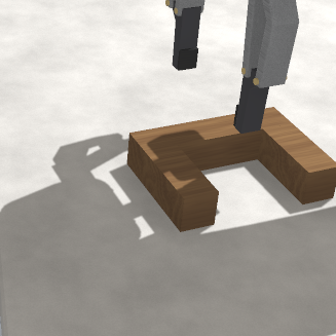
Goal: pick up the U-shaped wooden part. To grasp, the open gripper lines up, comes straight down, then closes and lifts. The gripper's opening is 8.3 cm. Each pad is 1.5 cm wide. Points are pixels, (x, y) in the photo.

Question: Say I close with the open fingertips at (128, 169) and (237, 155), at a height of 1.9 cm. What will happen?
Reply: It's held firmly, and lifts cleanly.
